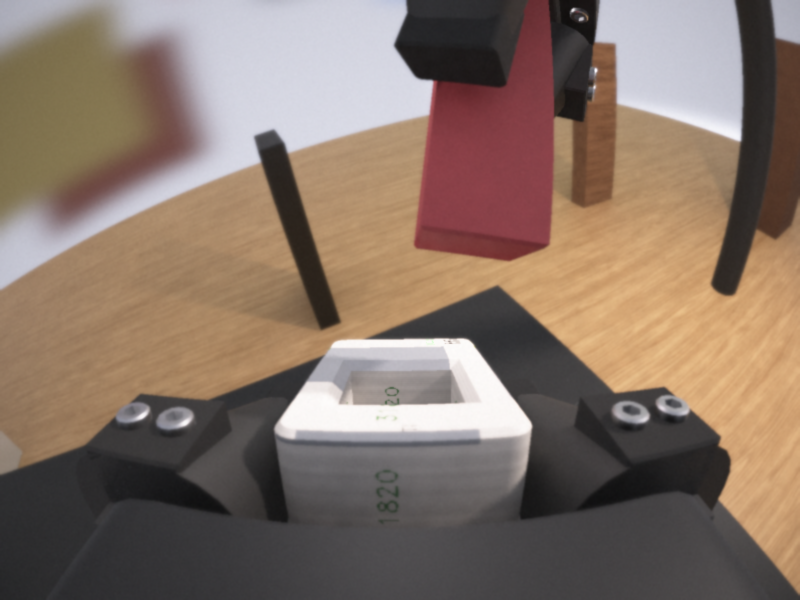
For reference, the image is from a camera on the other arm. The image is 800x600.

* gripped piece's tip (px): (473, 248)
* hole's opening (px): (401, 378)
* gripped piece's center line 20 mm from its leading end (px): (482, 144)
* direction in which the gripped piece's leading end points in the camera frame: [-0.12, 0.99, -0.01]
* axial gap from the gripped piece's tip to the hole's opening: 23 mm
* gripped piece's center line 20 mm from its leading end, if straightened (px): (470, 138)
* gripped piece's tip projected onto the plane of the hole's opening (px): (471, 376)
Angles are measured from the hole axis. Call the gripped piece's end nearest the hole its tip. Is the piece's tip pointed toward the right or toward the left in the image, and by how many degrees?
Toward the left, 7°
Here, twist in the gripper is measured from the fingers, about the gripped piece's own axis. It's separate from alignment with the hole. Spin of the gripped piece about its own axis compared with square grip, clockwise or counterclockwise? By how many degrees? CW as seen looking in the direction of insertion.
24° counterclockwise
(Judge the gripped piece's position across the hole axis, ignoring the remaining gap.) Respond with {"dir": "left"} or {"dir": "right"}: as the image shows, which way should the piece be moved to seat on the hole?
{"dir": "left"}
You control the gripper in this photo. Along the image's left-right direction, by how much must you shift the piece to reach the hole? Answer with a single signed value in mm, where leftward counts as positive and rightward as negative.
+13 mm
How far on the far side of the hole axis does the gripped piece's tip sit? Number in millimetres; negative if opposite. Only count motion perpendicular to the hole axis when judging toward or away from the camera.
2
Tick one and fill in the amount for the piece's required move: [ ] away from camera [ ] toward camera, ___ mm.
Toward camera, 2 mm
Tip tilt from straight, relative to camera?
9° toward the camera.
